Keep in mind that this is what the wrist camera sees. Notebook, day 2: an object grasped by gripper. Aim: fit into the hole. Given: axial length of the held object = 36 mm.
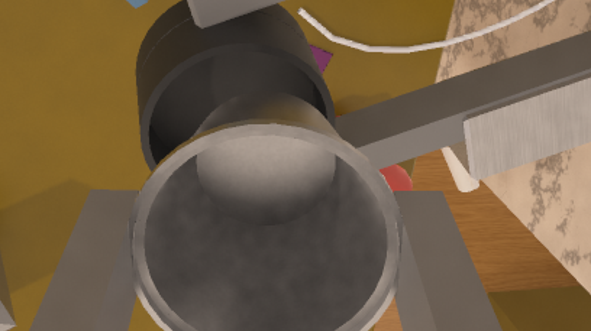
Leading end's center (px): [265, 161]
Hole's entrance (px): [239, 133]
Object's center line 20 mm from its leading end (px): [265, 208]
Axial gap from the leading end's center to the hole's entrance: 12.8 mm
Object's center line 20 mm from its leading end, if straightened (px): [283, 227]
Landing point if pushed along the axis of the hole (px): [255, 126]
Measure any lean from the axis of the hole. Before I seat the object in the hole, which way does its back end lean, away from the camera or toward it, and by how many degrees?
Toward the camera, by 13 degrees.
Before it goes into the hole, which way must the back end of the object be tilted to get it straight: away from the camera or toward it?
The back end must be tilted 13° away from the camera.
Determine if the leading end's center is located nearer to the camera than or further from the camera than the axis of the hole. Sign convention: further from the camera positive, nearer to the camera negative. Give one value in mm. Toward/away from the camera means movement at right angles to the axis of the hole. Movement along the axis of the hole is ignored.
-0.5
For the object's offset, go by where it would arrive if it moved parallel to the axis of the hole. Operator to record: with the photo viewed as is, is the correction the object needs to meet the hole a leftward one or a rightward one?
Leftward
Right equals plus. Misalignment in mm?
3.6 mm
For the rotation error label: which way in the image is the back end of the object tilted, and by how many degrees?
Left, 6°
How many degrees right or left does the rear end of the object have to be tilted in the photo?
6° right.
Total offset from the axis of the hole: 3.6 mm
